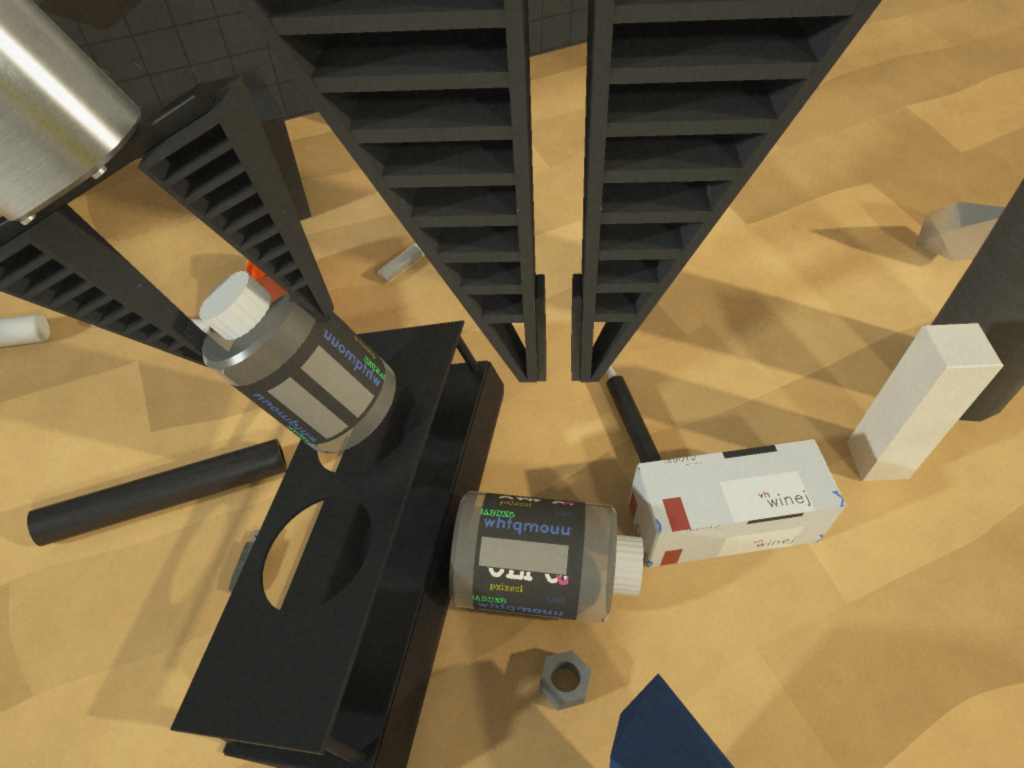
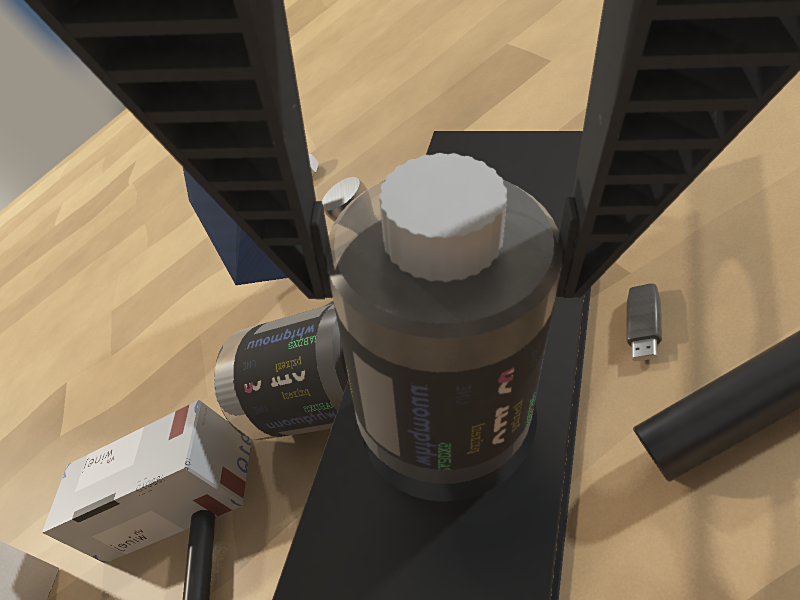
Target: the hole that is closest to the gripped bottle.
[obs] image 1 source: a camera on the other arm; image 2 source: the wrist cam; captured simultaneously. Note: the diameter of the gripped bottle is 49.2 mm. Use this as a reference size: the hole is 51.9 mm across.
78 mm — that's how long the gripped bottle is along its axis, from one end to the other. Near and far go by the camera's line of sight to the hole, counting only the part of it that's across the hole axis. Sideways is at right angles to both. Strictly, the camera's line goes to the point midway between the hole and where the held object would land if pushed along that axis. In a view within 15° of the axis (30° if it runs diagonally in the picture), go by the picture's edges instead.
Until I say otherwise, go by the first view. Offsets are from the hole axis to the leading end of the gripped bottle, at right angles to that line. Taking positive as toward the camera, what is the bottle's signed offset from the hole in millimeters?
-1.5 mm

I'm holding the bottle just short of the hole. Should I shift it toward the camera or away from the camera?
I should shift it toward the camera.

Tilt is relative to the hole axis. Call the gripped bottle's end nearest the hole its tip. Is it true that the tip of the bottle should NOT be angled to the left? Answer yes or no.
no

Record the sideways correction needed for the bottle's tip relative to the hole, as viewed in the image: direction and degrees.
Left, 7°

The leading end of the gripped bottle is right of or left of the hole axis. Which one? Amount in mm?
1.1 mm right

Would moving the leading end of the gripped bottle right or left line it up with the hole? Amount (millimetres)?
1.1 mm left
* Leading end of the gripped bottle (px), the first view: [353, 408]
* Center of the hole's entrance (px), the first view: [364, 425]
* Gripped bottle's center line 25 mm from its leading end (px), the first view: [316, 376]
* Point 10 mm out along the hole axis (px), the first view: [353, 412]
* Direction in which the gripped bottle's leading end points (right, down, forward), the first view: [0.49, 0.58, 0.65]
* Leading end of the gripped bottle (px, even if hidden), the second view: [443, 404]
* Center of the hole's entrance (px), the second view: [447, 416]
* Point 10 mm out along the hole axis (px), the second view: [442, 399]
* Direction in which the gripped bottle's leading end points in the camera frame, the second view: [0.05, 0.64, 0.76]
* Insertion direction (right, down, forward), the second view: [0.19, 0.63, 0.75]
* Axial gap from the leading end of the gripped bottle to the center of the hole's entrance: 10.2 mm
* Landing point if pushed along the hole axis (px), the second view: [447, 422]
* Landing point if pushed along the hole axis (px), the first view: [365, 422]
